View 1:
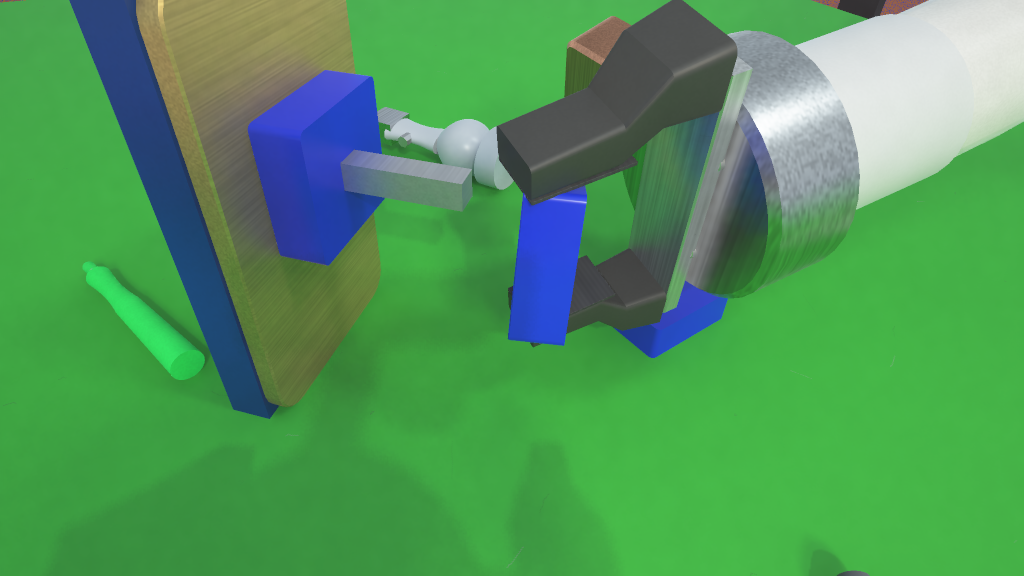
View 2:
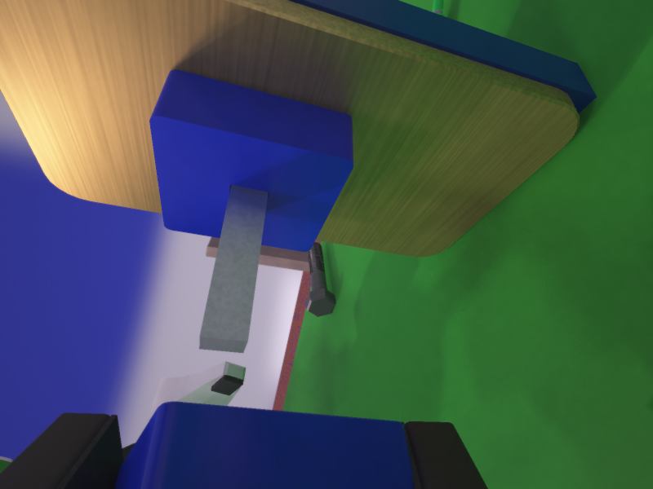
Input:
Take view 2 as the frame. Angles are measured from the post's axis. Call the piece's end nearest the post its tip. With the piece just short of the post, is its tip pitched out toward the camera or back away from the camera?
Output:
Back away from the camera
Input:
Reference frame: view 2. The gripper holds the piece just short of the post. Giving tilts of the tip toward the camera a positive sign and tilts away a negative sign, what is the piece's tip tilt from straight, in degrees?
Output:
-11°
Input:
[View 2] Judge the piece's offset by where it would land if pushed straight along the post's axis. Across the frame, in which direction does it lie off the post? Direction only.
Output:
right
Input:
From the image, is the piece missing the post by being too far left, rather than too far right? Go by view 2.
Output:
No
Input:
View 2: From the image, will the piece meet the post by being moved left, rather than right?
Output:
Yes
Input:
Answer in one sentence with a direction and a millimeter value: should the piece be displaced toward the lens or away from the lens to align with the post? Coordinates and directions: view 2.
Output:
It should be displaced 6 mm toward the lens.
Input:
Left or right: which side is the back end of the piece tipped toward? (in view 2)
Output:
Right
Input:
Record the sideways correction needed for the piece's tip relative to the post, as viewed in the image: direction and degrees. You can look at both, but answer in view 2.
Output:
Right, 3°
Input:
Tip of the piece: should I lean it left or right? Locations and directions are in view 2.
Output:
Right.
